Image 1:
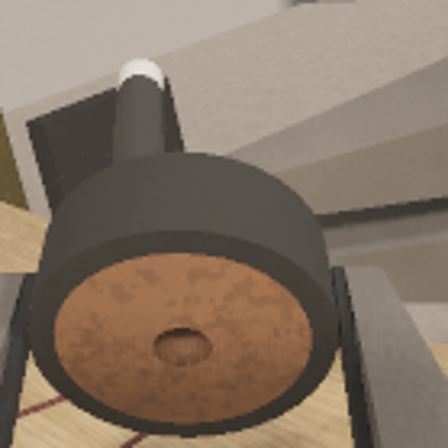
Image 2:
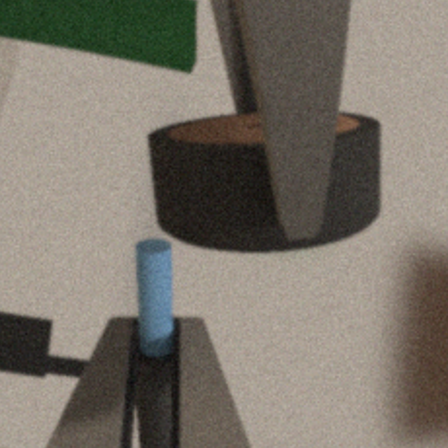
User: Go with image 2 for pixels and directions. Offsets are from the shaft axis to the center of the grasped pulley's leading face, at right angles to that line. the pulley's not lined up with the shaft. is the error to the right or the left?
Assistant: to the right
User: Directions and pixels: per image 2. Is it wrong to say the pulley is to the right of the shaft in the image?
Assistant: No
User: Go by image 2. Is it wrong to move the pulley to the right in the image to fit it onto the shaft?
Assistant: Yes
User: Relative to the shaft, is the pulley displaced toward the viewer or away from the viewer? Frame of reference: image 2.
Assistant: Toward the viewer
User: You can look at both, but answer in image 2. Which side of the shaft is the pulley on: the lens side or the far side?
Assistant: the lens side
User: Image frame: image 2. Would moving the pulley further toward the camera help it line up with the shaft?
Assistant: No
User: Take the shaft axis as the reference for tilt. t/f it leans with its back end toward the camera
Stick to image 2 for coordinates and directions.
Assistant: false
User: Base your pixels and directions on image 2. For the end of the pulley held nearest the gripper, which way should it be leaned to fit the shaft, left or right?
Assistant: right
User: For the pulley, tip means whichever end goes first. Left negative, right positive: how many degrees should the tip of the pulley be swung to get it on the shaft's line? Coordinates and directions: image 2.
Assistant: -5°
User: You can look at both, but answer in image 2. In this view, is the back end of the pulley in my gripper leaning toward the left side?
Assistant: Yes
